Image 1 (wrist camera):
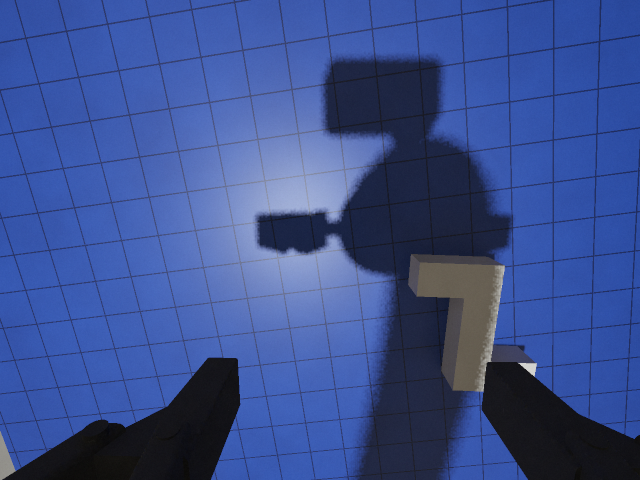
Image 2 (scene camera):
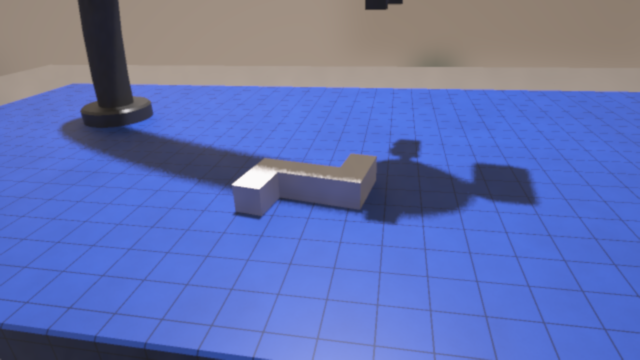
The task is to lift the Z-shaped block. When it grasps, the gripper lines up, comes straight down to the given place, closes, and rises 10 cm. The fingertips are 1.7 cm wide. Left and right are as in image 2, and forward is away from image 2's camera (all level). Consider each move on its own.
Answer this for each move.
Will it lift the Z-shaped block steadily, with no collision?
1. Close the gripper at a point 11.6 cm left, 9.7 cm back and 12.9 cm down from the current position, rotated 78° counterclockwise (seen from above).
Yes
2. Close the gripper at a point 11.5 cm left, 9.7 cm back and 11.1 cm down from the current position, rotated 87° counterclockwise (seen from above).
No
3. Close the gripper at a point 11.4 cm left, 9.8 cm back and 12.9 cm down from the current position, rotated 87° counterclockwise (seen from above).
Yes
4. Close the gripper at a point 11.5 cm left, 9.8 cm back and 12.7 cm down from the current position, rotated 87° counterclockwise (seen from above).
Yes
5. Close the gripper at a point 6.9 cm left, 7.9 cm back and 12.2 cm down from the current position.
Yes
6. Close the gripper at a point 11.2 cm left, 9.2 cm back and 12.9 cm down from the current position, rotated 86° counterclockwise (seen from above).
Yes
